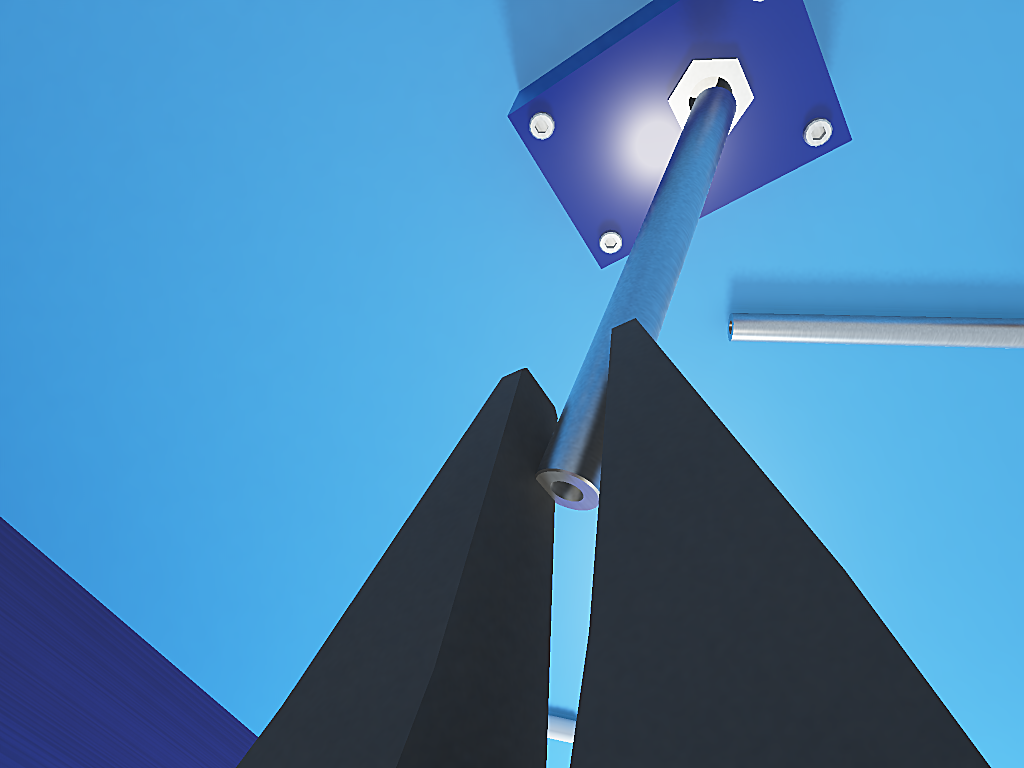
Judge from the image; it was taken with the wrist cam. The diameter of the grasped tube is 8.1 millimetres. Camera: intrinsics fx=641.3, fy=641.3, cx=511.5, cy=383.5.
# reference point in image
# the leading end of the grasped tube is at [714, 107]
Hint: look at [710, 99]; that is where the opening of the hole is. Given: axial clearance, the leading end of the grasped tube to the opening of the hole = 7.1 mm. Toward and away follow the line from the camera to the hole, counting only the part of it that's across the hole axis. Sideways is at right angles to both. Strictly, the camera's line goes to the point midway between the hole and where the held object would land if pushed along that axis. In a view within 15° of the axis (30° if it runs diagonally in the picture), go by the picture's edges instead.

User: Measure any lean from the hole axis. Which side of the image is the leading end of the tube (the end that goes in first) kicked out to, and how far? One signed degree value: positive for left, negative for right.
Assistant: -21°
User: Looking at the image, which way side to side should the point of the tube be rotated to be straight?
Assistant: Left
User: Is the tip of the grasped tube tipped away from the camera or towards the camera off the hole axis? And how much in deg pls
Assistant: towards, 3°
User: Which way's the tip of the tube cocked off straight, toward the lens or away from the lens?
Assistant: Toward
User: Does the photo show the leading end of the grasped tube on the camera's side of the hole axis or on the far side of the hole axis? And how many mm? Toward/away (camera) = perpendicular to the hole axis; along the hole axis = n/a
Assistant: camera's side, 0.1 mm
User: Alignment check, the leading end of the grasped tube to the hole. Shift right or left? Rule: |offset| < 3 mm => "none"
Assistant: none
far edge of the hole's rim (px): [720, 117]
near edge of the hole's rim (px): [700, 80]
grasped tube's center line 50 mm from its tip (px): [652, 269]
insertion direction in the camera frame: [0.12, -0.59, 0.80]
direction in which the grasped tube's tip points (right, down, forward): [0.37, -0.73, 0.57]
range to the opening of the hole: 14.8 cm
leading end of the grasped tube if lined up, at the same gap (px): [715, 108]
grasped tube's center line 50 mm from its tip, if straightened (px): [764, 201]
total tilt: 21°
